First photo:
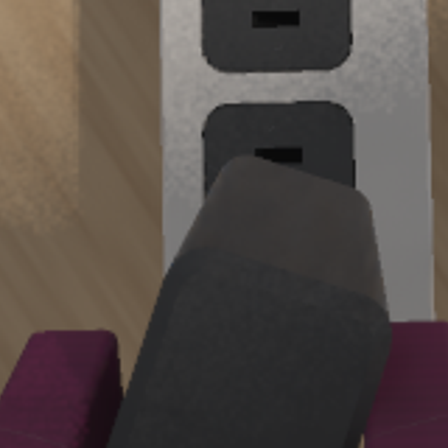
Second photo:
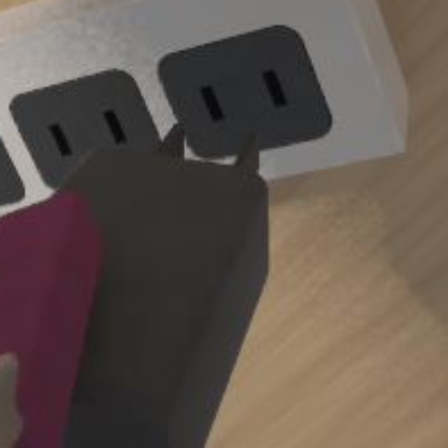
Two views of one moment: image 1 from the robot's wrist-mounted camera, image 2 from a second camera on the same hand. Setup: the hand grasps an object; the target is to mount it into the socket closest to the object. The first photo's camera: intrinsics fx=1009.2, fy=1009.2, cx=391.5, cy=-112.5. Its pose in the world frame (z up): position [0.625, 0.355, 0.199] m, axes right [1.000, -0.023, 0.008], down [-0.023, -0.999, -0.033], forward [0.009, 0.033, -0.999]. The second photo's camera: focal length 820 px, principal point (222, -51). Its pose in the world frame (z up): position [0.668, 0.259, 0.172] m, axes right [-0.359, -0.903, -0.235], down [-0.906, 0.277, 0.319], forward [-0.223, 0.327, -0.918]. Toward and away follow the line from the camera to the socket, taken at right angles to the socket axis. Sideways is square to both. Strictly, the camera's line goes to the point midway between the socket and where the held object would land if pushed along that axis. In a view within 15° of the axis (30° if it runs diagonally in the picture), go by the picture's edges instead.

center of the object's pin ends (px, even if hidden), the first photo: (275, 238)
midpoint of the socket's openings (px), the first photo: (279, 197)
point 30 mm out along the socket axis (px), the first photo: (254, 262)
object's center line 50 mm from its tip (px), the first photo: (244, 396)
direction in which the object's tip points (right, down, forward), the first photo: [-0.06, 0.07, 1.00]
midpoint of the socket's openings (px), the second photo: (243, 96)
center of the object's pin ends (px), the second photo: (217, 144)
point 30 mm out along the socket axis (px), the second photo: (200, 192)
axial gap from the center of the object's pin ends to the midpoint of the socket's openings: 19 mm
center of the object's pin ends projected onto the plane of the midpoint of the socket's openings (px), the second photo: (242, 88)
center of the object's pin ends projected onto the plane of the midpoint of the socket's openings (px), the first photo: (289, 199)
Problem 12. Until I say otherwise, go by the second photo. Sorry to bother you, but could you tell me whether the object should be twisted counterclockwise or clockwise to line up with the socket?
Counterclockwise
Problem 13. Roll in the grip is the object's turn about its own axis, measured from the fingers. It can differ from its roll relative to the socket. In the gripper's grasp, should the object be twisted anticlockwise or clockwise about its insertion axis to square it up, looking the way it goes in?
Anticlockwise
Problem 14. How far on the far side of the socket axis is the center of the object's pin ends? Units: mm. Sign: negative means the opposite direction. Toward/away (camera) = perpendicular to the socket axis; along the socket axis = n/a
-1
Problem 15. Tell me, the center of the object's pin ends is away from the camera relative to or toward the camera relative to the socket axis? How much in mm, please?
toward, 1 mm
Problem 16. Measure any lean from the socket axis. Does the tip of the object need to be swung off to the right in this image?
No.
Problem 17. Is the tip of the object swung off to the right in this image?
Yes.
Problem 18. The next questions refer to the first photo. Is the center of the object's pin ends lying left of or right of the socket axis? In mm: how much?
right, 2 mm
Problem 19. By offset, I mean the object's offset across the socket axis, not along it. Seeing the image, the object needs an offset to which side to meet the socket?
The left
